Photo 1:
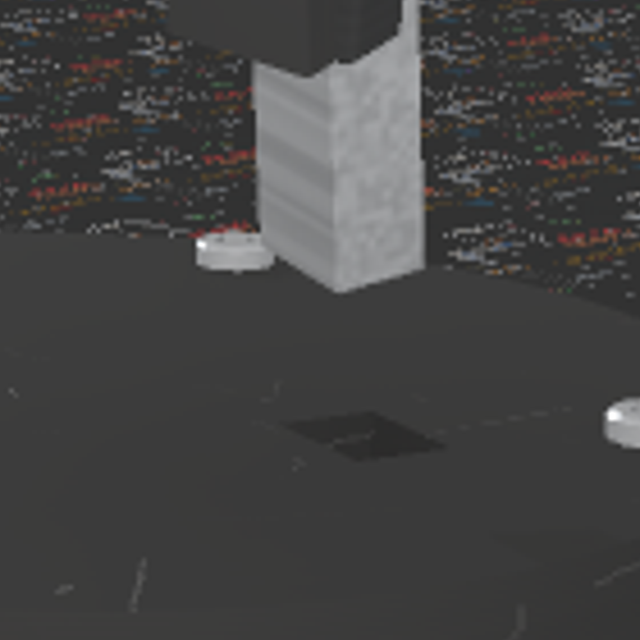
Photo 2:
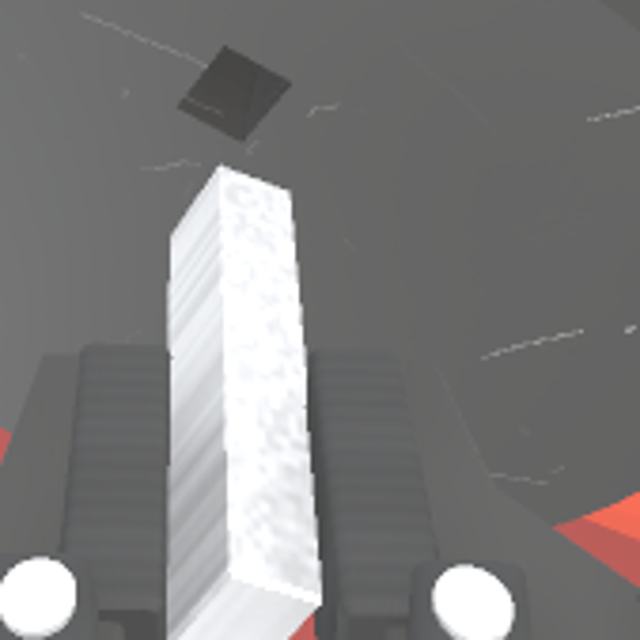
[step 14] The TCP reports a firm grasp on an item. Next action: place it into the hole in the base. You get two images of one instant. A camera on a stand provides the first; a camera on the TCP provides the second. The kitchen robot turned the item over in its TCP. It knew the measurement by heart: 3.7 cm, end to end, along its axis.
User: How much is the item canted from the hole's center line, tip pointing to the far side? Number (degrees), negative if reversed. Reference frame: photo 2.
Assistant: 5

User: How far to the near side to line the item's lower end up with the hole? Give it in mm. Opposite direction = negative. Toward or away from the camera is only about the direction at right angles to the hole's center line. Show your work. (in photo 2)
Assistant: Photo 2: tip at (229, 212), hole at (233, 95)
Photo 1: tip at (341, 260), hole at (364, 435)
Let g be the gap along the axis, d the offset away from photo 2's camera, and s the offset to the right in photo 2
s ≈ 2.1 mm
In photo 2 it looks 10.3 mm out along the axis: 0.71 g + 0.7 d - 0.01 s = 10.3
In photo 1 it looks -1.9 mm across the axis (right is positive): -0.78 d - 0.62 s = -1.9
Solving: g = 13.8 mm, d = 0.8 mm
Final answer: 0.8

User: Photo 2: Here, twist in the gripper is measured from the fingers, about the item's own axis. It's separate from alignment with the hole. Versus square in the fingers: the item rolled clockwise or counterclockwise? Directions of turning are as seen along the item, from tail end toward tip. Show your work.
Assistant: Across its tip, its midline runs from (194, 198) to (263, 224)
Square in the fingers, that would run from (190, 211) to (268, 212)
So it's rolled about 25° clockwise
Final answer: Clockwise

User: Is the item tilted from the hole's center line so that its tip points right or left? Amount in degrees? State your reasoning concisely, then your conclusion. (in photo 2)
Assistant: Tip at (229, 212)
30 mm back along its center line: (239, 531)
If it were straight, that would be at (157, 538)
The difference has a component of 78.0 px right
At about 14.05 px/mm, that's 78.0 / 14.05 = 5.6 mm
Its tail end leans asin(5.6 / 30) = 11° that way, so its tip points left
Final answer: Left, 11°
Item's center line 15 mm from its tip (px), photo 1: (335, 71)
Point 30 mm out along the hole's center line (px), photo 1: (372, 38)
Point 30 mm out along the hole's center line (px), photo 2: (170, 356)
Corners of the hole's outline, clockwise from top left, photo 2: (224, 45), (293, 83), (241, 143), (175, 107)
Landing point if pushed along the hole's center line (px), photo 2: (252, 105)
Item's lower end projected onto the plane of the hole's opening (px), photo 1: (337, 439)
